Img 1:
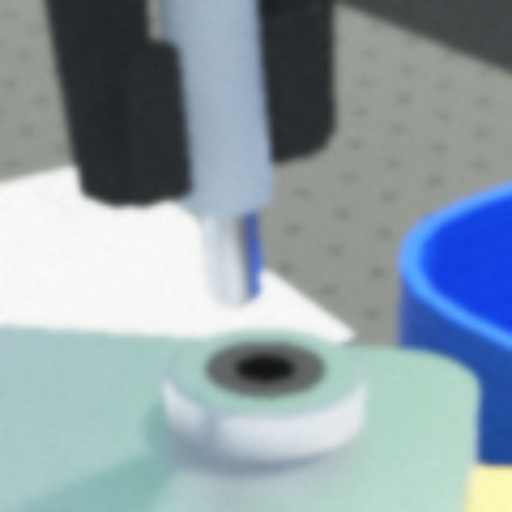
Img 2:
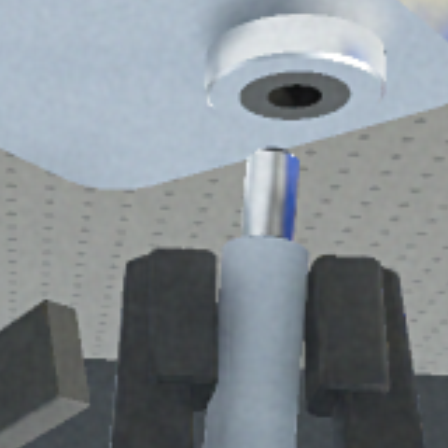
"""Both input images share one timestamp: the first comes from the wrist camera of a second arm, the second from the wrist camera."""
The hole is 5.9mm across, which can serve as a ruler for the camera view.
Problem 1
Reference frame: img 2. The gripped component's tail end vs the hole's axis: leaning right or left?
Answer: Left
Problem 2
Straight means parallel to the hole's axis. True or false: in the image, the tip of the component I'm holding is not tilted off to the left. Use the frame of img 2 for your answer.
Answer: True
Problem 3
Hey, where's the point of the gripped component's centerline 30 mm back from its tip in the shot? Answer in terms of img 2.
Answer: (250, 433)
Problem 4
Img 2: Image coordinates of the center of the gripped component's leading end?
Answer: (274, 155)
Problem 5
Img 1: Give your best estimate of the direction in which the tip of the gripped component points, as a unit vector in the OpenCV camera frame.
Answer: [0.12, 0.84, 0.53]
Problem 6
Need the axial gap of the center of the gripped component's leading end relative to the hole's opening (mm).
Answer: 8 mm
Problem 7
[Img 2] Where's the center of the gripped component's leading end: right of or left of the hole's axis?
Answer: Left
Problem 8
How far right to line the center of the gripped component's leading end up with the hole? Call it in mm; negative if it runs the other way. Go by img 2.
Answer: +2
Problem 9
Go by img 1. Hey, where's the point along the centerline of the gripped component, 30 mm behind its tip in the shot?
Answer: (206, 4)
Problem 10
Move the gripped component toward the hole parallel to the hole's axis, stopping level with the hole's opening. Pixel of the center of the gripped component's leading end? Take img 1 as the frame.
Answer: (235, 371)
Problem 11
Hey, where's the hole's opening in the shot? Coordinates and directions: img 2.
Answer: (294, 96)
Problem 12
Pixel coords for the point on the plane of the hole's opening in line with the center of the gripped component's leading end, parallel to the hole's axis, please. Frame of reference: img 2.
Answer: (273, 89)
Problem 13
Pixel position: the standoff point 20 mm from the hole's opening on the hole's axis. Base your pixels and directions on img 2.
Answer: (297, 272)
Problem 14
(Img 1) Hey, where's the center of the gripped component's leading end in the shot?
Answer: (235, 300)
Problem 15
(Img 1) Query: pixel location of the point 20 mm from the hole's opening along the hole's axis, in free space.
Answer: (267, 178)
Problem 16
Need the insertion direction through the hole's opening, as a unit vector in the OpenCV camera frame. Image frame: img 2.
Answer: [0.04, -0.94, 0.33]
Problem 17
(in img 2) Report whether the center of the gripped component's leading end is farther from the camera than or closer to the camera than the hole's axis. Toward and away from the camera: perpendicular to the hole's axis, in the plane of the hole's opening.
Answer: Closer
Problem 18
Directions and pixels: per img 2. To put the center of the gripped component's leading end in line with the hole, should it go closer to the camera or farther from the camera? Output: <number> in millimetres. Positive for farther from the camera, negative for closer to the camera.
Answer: +2
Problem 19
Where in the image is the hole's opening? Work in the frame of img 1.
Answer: (265, 369)
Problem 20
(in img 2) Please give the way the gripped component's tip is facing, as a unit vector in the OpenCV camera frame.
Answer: [0.13, -0.93, 0.35]
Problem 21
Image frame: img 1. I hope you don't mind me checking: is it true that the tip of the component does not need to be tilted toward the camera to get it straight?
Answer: No
